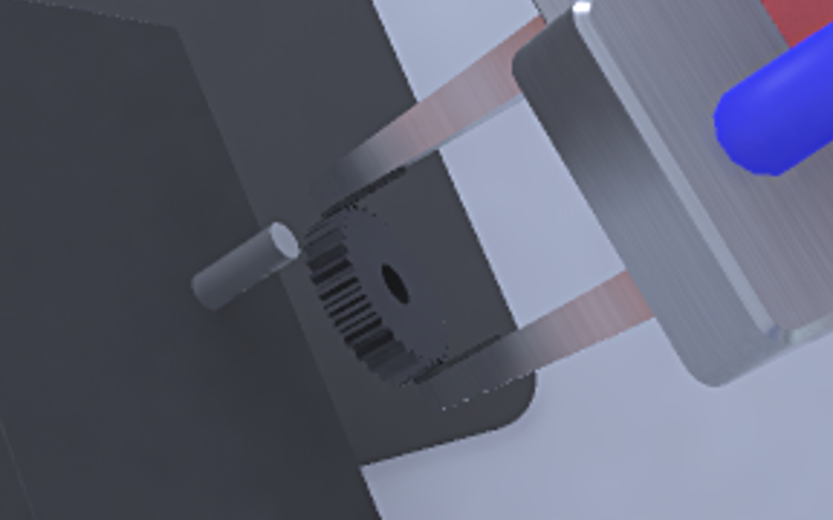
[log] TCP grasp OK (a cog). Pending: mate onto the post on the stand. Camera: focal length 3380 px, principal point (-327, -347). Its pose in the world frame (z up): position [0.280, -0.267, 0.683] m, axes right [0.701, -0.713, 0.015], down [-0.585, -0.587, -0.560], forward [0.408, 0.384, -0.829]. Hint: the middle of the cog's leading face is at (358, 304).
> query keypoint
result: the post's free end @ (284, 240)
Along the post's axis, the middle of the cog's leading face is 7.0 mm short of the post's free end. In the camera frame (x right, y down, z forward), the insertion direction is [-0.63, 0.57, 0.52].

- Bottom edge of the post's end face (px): (296, 257)
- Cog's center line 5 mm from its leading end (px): (380, 292)
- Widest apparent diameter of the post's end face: 41 px
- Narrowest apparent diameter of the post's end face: 20 px
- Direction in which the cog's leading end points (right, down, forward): [-0.73, 0.54, 0.42]
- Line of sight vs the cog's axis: 69 degrees
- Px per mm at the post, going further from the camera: 2.6
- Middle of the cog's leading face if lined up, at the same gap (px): (311, 222)
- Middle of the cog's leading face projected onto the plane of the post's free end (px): (331, 322)
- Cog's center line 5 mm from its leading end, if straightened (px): (378, 292)
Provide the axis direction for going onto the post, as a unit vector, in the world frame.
[-0.56, 0.32, -0.76]
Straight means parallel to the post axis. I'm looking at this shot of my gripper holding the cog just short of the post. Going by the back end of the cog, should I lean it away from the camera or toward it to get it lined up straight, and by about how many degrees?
Toward the camera, 8°
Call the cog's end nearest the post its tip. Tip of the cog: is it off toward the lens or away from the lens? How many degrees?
Toward the lens, 8°
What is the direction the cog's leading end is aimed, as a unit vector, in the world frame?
[-0.65, 0.36, -0.66]
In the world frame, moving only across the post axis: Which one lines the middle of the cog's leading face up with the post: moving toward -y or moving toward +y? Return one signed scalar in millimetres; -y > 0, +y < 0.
-16
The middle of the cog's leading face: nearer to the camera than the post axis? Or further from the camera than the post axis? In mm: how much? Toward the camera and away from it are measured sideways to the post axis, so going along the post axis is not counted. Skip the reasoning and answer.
Nearer, 3 mm
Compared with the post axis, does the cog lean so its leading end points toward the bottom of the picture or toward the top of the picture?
Up
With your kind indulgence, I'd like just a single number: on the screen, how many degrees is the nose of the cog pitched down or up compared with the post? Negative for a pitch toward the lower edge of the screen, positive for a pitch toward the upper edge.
+3°
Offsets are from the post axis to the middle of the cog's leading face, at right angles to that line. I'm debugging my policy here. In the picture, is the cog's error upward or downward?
Downward
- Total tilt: 8 degrees
